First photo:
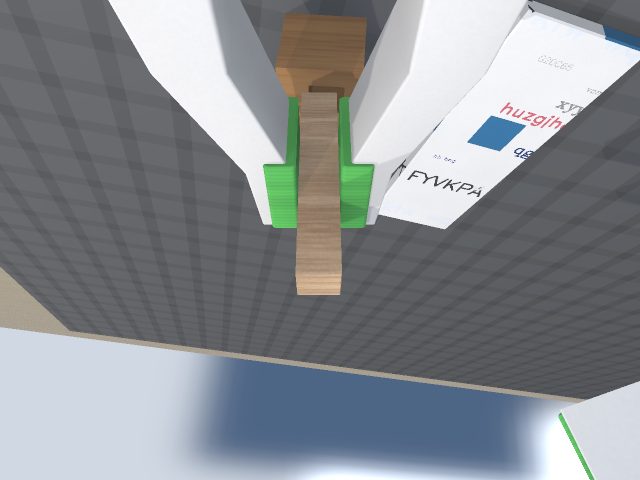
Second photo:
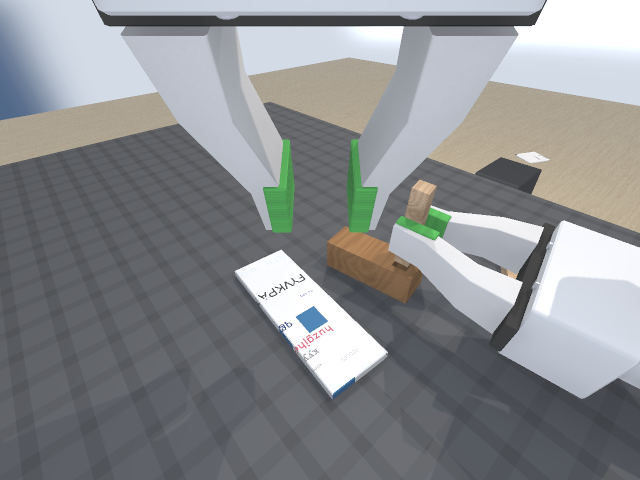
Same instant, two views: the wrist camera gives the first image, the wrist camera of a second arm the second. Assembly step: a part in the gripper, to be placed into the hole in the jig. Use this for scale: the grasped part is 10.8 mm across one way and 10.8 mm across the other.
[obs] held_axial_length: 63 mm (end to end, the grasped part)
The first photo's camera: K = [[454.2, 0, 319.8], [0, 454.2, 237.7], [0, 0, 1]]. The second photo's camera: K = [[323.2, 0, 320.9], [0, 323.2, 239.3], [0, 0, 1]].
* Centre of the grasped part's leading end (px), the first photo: [319, 106]
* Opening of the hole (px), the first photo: [326, 99]
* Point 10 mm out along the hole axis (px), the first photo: [323, 123]
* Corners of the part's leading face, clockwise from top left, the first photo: [301, 92], [336, 92], [335, 118], [302, 118]
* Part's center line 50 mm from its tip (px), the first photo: [318, 239]
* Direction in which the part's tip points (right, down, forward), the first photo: [0.00, -0.84, 0.54]
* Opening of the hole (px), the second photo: [402, 264]
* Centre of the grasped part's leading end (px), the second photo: [404, 259]
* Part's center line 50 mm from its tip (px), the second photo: [419, 204]
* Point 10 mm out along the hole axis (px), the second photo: [404, 253]
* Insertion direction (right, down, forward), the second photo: [0.02, 0.79, 0.62]
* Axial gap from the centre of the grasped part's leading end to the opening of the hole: 3.0 mm
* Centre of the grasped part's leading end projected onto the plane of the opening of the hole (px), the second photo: [403, 262]
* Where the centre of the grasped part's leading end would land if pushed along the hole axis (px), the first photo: [319, 98]
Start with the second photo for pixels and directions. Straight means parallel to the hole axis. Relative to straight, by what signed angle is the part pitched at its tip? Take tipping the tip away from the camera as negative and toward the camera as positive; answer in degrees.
-6°
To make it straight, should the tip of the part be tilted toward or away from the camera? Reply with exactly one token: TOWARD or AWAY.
TOWARD
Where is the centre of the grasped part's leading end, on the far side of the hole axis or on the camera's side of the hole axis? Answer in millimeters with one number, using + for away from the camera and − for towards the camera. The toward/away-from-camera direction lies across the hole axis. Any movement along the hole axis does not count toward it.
1.9
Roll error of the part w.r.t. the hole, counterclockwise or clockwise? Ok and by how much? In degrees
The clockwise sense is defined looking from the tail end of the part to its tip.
0 deg
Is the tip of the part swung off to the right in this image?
No.
